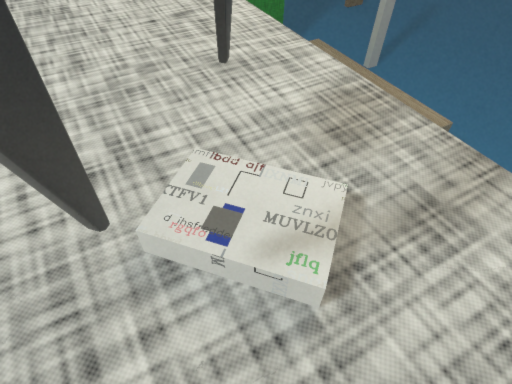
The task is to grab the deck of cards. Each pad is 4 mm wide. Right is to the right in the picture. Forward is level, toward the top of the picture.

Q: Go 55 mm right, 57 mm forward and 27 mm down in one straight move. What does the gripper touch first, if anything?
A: Nothing
